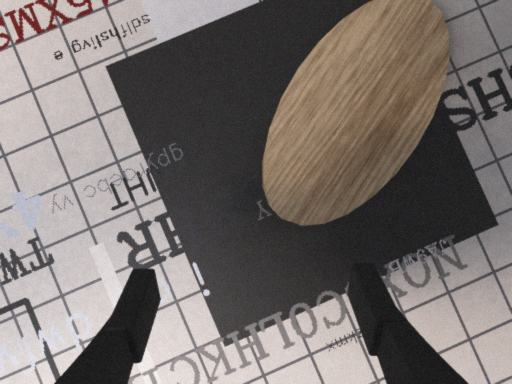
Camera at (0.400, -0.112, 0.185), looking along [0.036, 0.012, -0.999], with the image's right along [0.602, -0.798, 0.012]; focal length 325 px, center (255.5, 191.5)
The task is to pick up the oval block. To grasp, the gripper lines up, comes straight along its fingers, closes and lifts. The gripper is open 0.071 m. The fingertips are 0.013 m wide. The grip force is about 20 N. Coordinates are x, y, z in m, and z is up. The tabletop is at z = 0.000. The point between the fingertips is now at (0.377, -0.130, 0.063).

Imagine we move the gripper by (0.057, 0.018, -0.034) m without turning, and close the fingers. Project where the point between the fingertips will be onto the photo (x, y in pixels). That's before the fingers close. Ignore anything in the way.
(294, 145)

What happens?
The fingers miss it, and close on air.
